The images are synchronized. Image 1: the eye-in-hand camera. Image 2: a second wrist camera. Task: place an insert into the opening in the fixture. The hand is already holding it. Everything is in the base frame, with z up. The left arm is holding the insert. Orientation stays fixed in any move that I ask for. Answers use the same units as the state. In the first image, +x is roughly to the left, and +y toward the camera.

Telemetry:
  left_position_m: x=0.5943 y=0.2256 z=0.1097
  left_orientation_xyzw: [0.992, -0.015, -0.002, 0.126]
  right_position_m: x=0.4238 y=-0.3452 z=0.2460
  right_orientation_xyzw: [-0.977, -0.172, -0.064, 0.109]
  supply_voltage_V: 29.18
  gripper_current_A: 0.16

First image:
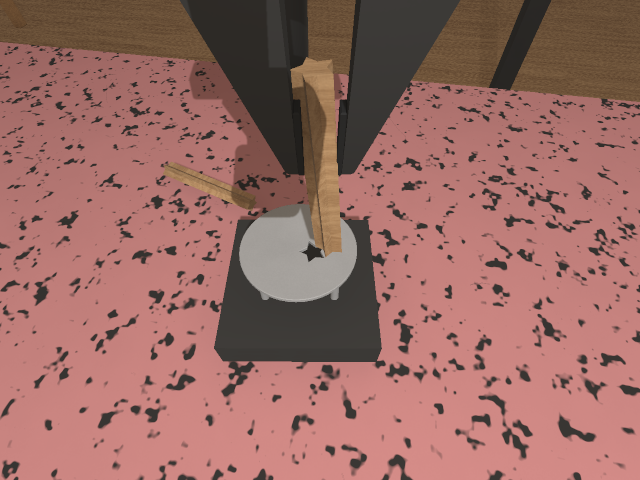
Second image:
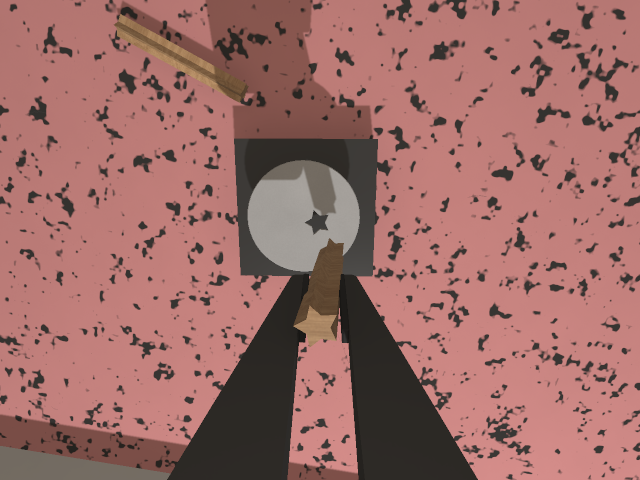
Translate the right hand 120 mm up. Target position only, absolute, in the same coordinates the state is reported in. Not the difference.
x=0.4238 y=-0.3452 z=0.3660
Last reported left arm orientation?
[0.992, -0.015, -0.002, 0.126]
